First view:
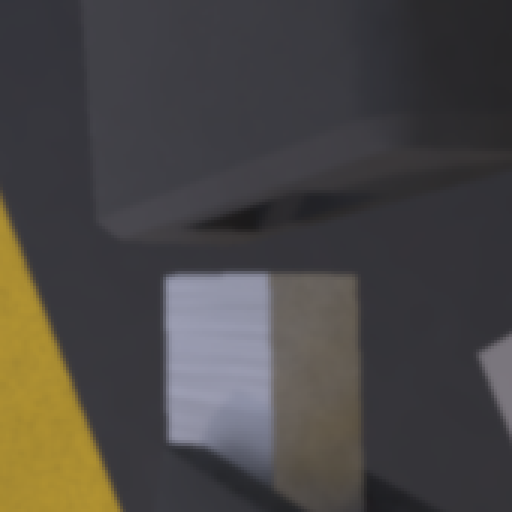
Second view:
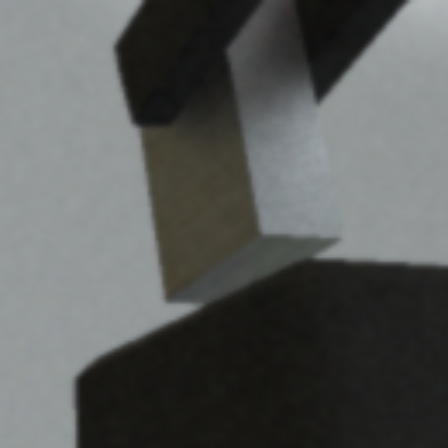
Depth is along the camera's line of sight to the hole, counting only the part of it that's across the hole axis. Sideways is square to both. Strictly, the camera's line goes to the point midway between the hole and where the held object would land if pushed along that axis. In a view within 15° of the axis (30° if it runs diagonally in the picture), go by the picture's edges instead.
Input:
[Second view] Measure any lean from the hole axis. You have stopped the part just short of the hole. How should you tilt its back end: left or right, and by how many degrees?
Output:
Right, 5°
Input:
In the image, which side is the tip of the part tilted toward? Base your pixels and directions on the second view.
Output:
Right
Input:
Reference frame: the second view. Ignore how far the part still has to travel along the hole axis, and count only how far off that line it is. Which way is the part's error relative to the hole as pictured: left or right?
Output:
Right
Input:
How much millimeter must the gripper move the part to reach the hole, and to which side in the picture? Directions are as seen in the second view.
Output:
1.4 mm to the left
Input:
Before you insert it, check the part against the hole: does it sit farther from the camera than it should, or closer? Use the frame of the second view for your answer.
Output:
Farther
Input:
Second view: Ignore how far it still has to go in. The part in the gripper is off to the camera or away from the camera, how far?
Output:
Away from the camera, 1.5 mm.
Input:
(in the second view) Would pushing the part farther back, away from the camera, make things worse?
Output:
Yes
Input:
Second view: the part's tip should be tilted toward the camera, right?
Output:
no
